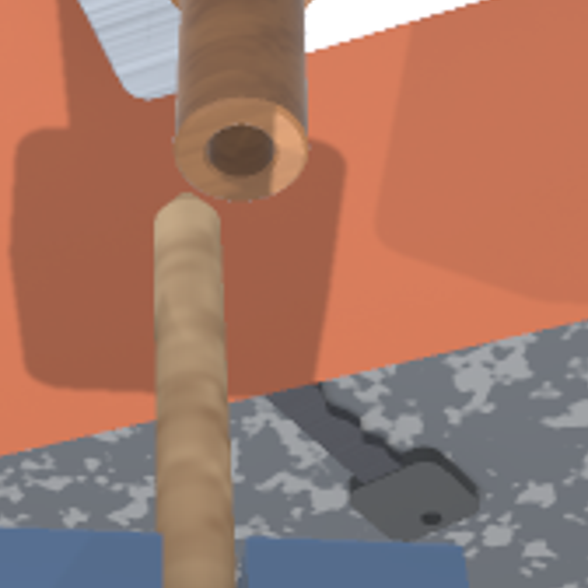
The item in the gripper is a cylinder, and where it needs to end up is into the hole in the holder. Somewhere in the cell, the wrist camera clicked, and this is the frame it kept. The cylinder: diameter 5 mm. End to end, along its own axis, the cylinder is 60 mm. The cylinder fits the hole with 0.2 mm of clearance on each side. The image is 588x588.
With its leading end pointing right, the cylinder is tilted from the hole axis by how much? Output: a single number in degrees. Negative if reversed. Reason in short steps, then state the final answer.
Leading end at (186, 199)
30 mm back along its center line: (194, 499)
If it were straight, that would be at (174, 510)
The difference has a component of 19.8 px right
At about 15.32 px/mm, that's 19.8 / 15.32 = 1.3 mm
Its tail end leans asin(1.3 / 30) = 2° that way, so its leading end points left
So: -2
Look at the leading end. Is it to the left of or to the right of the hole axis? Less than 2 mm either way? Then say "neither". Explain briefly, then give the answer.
Leading end at (186, 199), hole at (240, 154)
Gap along the axis ≈ 6.5 mm
Pushed straight in, it lands at (188, 143)
Its miss has a component of 52.5 px left
Scale that way ≈ 12.72 px/mm
Offset = 52.5 / 12.72 = 4.1 mm
So: Left
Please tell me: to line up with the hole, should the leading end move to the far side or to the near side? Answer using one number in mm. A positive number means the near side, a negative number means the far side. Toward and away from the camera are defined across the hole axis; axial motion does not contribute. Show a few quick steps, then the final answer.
Leading end at (186, 199), hole at (240, 154)
Gap along the axis ≈ 6.5 mm
Pushed straight in, it lands at (188, 143)
Its miss has a component of 10.3 px to the near side
Scale that way ≈ 9.8 px/mm
Offset = 10.3 / 9.8 = 1.1 mm
So: -1.1
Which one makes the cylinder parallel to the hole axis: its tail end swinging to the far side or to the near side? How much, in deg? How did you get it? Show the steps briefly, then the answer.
If it were straight, the cylinder would be seen about 42° from end-on
It's seen about 40° from end-on
Its tail end leans 42 - 40 = 2° to the near side, so its leading end points to the far side
So: Far side, 2 degrees
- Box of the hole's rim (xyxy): [207, 127, 274, 179]
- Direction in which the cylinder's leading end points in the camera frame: [0.02, -0.76, 0.65]
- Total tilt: 3 degrees
